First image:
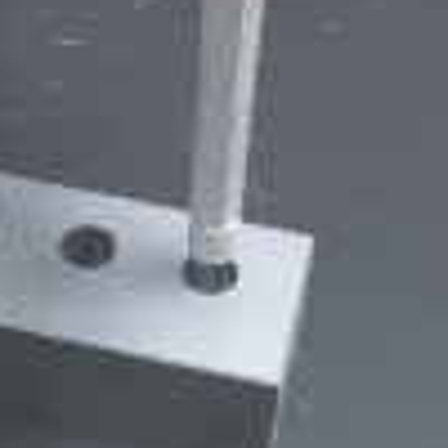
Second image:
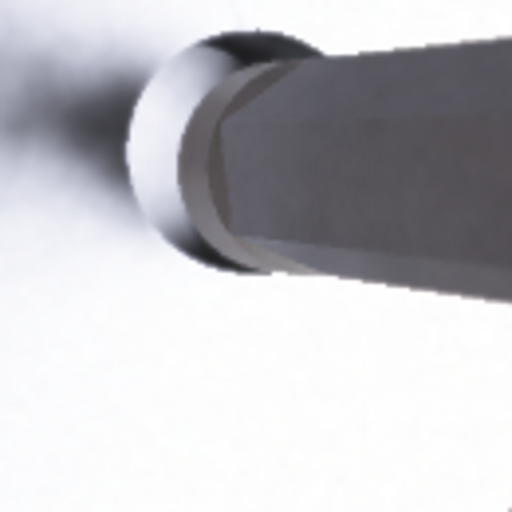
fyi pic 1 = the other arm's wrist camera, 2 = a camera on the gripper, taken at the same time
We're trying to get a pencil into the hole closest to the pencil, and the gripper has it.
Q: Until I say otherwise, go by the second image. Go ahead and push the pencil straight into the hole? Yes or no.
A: Yes. It's lined up and straight, so guide it straight in.
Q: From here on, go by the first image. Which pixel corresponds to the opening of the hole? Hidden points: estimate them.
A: [209, 272]
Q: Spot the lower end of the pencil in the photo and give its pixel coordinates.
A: [212, 249]
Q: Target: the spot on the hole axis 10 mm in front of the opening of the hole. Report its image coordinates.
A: [212, 236]
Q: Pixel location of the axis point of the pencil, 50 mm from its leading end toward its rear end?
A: [230, 38]
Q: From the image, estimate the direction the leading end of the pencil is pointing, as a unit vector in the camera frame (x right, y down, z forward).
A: [-0.01, 0.65, 0.76]
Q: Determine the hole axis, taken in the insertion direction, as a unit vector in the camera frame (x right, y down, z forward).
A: [-0.01, 0.66, 0.75]
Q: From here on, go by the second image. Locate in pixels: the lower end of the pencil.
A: [278, 167]
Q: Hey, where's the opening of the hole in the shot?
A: [252, 152]
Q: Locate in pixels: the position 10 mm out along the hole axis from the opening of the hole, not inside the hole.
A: [290, 151]
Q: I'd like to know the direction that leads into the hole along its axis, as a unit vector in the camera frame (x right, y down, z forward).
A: [-0.28, 0.00, 0.96]
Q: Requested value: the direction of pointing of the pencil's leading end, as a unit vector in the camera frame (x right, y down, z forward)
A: [-0.28, -0.01, 0.96]
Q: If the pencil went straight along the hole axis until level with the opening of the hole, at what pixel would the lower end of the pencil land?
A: [251, 167]
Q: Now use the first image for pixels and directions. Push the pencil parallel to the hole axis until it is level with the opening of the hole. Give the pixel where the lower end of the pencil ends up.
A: [210, 274]
